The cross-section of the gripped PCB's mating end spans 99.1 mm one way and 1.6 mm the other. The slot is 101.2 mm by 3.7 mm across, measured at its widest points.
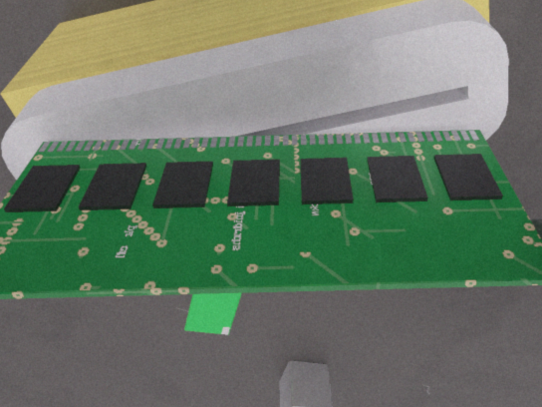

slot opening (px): (254, 138)
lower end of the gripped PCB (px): (261, 137)
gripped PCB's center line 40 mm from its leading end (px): (249, 287)
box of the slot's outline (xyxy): [52, 86, 465, 186]
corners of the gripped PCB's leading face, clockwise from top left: (54, 140), (468, 129), (467, 135), (56, 146)
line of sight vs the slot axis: 37.0°
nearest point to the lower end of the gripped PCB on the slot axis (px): (254, 147)
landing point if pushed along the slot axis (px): (261, 129)
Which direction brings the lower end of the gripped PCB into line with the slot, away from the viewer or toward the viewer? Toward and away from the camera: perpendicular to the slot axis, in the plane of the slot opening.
away
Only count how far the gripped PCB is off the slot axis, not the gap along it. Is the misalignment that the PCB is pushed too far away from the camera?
No
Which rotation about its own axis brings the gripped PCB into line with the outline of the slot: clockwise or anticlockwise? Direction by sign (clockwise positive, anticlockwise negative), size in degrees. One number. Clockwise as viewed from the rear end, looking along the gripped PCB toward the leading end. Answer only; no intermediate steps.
-11.2
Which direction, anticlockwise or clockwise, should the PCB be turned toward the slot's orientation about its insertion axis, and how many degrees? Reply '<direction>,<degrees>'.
anticlockwise,11.2
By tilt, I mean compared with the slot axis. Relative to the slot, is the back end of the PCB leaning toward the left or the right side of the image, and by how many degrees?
Toward the left side, 2.6 degrees
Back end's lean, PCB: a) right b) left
b
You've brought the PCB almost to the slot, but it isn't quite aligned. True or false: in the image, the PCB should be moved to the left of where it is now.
True
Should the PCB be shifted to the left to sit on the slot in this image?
Yes
